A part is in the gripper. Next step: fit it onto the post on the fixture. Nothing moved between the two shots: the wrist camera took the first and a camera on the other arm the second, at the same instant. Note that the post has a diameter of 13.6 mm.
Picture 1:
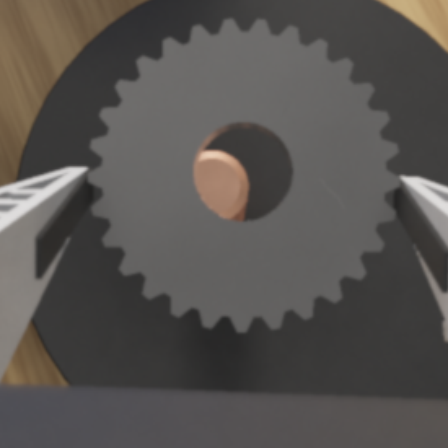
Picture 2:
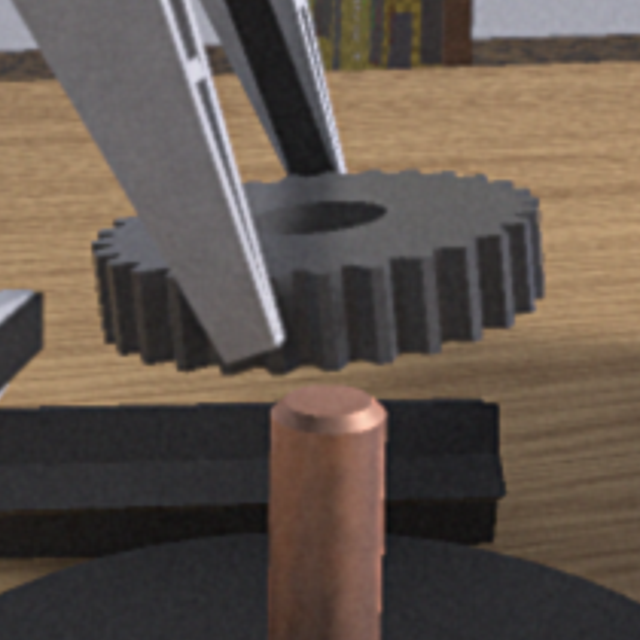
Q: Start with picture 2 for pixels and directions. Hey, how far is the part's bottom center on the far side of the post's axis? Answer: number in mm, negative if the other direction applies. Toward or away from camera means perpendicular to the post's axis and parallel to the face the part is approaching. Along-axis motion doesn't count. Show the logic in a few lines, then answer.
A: Bottom at (324, 303), post at (328, 400)
Gap along the axis ≈ 13.7 mm
Pushed straight on, it lands at (322, 417)
Its miss has a component of 17.2 px nearer to the camera
Scale that way ≈ 3.1 px/mm
Offset = 17.2 / 3.1 = 5.5 mm
Answer: -5.5
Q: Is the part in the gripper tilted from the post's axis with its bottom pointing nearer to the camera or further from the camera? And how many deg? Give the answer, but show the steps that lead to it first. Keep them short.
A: If it were straight, the part would be seen about 73° from end-on
It's seen about 74° from end-on
Its tail end leans 74 - 73 = 1° further from the camera, so its bottom points nearer to the camera
Answer: nearer, 1 deg
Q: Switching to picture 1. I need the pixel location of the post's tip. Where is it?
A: (211, 185)
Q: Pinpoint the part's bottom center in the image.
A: (243, 174)
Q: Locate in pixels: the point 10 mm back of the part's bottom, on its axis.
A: (243, 171)
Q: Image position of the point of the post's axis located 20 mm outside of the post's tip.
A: (210, 167)
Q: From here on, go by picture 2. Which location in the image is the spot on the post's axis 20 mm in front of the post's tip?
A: (331, 236)
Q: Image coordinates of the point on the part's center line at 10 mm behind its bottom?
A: (316, 218)
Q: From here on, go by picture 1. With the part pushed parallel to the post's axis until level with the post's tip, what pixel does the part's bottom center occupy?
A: (241, 186)
